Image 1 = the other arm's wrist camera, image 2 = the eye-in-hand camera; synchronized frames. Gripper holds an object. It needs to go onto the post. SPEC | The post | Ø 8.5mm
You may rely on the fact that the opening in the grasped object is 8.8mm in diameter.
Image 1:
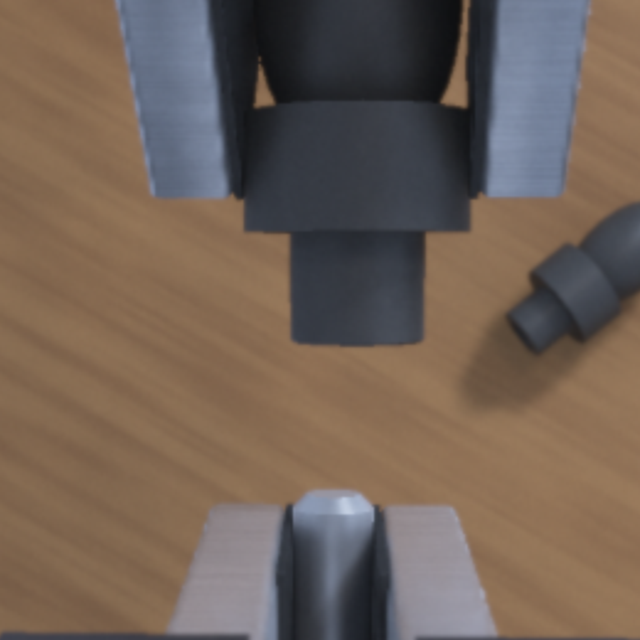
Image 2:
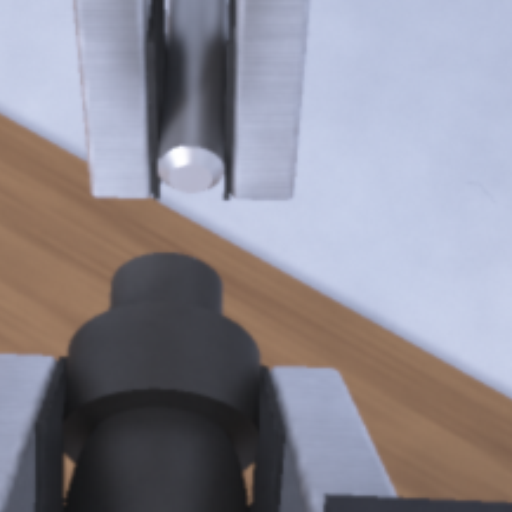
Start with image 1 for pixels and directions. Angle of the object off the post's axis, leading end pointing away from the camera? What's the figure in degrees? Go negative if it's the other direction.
1
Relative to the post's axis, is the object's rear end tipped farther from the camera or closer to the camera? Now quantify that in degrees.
1° closer
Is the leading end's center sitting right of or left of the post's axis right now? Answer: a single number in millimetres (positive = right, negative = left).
2.3
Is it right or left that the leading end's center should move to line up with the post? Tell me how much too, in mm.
2.3 mm left
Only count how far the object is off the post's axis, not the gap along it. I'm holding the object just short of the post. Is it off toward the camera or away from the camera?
It's off away from the camera.
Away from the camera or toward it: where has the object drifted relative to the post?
Away from it
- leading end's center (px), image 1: (357, 342)
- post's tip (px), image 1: (333, 493)
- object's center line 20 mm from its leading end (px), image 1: (357, 139)
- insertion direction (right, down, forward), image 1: [-0.01, 0.98, 0.22]
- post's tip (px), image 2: (190, 178)
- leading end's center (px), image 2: (167, 286)
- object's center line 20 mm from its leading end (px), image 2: (160, 424)
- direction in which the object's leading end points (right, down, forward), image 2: [0.04, -0.85, 0.52]
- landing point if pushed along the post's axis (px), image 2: (172, 190)
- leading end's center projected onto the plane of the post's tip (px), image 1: (355, 490)
